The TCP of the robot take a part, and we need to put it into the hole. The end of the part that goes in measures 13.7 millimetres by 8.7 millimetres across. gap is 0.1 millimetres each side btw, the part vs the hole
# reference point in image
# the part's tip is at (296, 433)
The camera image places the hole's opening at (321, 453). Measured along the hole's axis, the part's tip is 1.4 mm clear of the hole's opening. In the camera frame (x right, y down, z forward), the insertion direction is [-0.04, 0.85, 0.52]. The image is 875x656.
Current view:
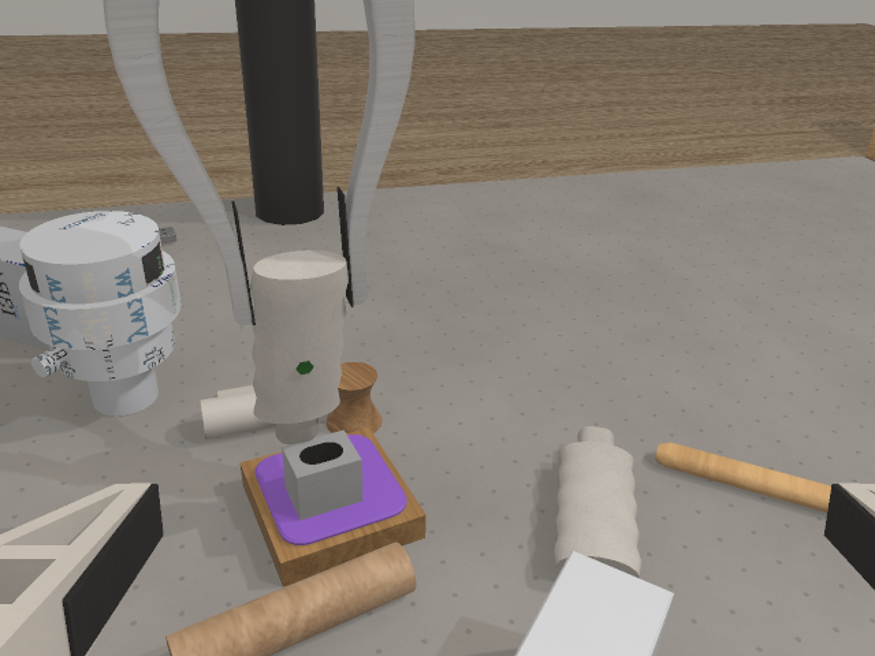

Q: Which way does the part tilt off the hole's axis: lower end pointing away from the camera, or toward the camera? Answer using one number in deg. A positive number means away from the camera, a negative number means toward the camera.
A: 9

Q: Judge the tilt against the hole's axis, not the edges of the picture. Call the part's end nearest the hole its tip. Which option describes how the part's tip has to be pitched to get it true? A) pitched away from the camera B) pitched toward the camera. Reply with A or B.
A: B

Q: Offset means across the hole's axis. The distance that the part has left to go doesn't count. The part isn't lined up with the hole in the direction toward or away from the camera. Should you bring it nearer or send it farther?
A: Nearer

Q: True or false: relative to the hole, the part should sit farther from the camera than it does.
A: False
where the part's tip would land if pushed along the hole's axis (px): (297, 436)

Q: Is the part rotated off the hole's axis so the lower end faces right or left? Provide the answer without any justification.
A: left

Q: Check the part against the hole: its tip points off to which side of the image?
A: Left
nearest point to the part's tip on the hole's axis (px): (321, 449)
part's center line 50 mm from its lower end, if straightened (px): (286, 297)
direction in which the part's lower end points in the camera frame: [-0.13, 0.77, 0.63]

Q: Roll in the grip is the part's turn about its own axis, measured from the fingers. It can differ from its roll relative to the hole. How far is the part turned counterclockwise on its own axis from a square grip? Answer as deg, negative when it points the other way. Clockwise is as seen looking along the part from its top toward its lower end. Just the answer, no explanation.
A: 2

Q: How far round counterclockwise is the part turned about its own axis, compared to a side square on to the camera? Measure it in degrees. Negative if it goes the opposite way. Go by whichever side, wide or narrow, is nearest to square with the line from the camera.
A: 15
